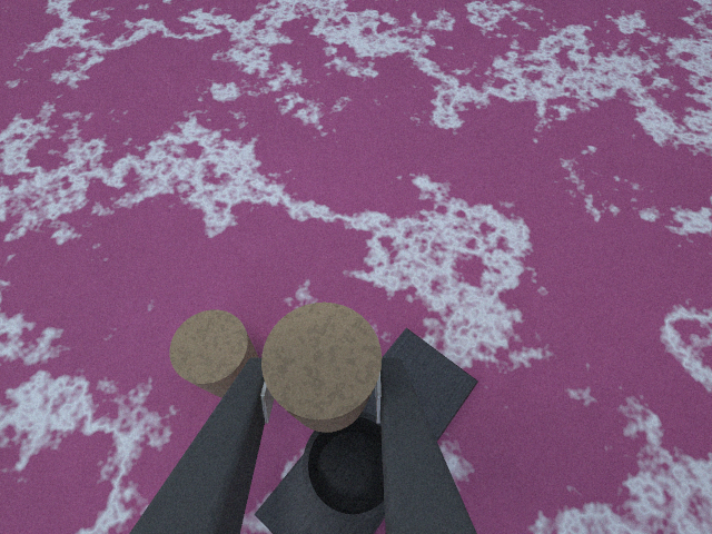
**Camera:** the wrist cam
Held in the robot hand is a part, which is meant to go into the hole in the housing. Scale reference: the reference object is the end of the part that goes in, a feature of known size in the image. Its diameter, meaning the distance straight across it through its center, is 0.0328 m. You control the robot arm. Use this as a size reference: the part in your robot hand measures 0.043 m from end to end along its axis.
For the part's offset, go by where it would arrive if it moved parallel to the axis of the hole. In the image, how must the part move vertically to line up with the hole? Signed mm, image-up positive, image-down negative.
-25 mm

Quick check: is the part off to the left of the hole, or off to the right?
It's off to the left.

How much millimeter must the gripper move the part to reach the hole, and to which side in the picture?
10 mm to the right
